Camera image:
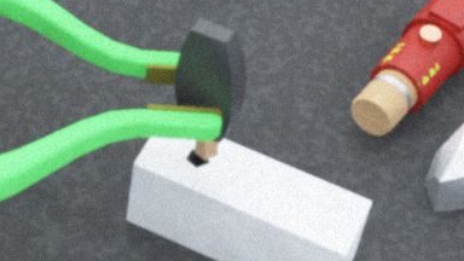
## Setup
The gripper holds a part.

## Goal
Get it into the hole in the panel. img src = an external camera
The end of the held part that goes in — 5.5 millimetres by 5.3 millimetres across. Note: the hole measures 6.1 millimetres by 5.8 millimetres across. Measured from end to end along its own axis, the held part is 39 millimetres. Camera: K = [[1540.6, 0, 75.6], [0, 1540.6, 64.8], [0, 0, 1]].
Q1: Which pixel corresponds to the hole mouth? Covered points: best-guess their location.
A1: [198, 158]
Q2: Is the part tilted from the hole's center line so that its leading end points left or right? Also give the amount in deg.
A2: right, 5°
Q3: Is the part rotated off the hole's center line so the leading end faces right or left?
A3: right
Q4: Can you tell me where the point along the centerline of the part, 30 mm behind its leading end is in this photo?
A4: [211, 59]
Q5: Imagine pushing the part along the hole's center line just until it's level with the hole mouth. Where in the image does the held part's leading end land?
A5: [202, 173]
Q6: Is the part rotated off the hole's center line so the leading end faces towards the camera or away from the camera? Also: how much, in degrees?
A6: towards, 3°
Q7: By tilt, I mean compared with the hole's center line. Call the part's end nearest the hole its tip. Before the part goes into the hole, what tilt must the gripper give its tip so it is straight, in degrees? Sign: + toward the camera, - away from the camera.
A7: -3°
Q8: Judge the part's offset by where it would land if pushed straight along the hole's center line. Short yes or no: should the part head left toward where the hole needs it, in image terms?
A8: Yes
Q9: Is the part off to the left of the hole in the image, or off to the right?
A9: It's off to the right.
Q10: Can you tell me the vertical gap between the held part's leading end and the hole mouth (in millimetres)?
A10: 8.4 mm
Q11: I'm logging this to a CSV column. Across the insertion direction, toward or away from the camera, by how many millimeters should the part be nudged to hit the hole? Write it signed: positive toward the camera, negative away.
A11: -4.5
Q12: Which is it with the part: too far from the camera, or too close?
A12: Too close to the camera, 4.5 mm.
